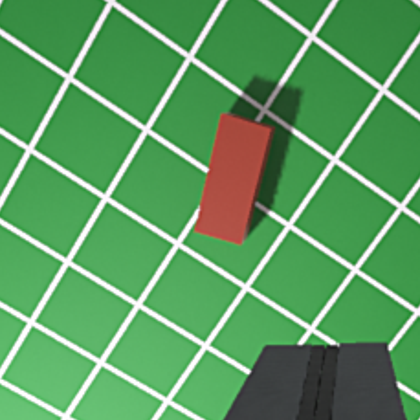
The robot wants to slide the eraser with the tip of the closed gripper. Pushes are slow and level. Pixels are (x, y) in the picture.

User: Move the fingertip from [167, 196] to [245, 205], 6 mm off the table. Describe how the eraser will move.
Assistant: It slides, and turns counterclockwise by about 50° (seen from above).
